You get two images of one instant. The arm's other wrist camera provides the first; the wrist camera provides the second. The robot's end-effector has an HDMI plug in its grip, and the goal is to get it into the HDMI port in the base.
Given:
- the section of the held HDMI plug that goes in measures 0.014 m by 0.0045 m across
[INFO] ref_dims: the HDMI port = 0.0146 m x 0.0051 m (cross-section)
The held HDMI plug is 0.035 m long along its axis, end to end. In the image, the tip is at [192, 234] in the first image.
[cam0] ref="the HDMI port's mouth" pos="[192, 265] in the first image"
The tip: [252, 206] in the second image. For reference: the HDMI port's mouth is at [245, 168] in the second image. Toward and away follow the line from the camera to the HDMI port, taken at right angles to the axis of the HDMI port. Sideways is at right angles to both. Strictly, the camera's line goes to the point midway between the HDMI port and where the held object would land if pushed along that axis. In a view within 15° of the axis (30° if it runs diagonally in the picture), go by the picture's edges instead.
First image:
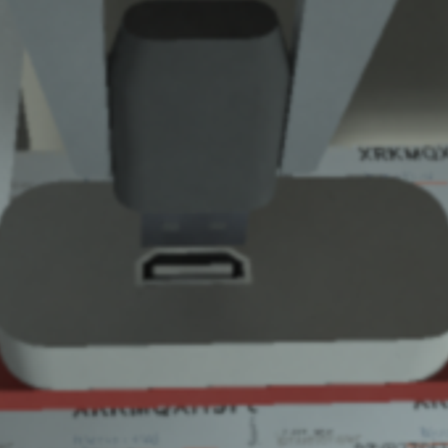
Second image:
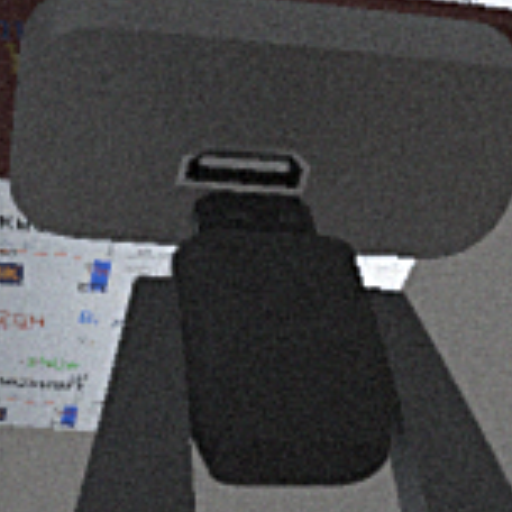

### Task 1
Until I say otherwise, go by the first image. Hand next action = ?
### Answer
It's lined up and straight, so push it straight in.
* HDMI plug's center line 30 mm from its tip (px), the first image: [199, 55]
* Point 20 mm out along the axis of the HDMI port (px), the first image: [197, 164]
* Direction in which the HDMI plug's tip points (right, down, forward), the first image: [0.00, 0.64, 0.77]
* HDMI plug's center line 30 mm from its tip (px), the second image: [293, 422]
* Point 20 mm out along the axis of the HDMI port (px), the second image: [271, 289]
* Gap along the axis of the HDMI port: 6.8 mm
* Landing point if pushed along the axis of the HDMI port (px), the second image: [243, 168]
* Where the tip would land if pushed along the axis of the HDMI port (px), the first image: [191, 266]
